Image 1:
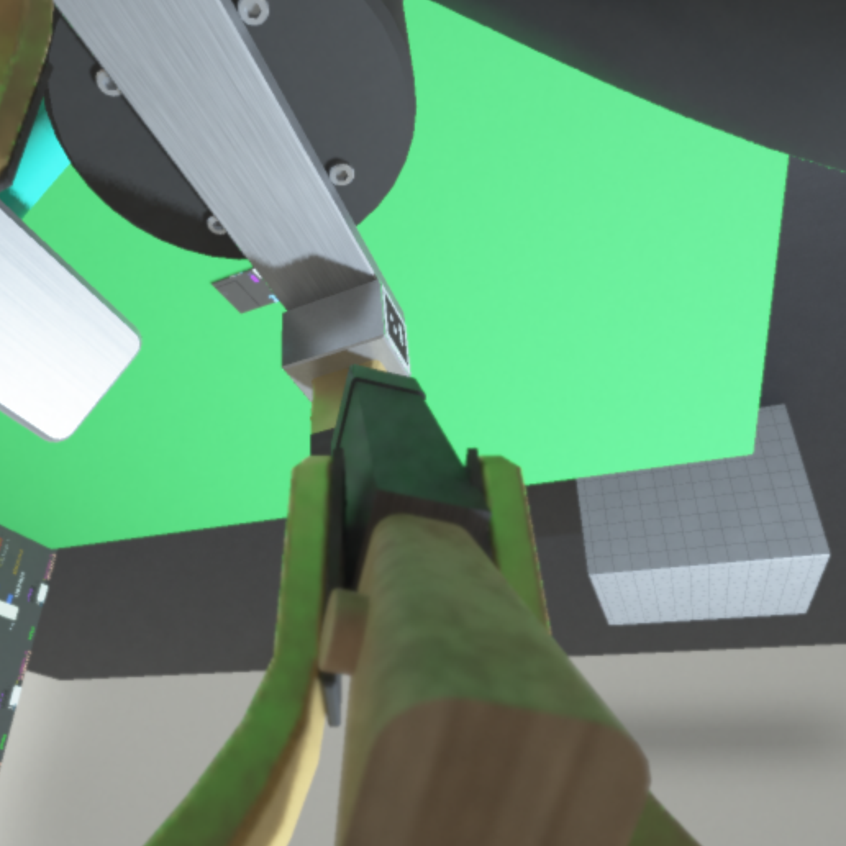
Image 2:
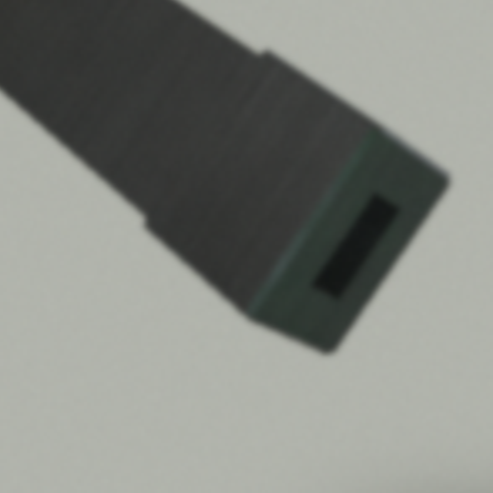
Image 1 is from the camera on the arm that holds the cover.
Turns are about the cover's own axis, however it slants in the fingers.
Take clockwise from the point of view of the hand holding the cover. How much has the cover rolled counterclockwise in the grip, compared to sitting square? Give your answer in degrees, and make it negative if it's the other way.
-14
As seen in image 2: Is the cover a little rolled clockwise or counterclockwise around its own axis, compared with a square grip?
counterclockwise
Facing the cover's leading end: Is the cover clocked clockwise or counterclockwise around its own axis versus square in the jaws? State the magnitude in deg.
14° counterclockwise
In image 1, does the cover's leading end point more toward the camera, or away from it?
away
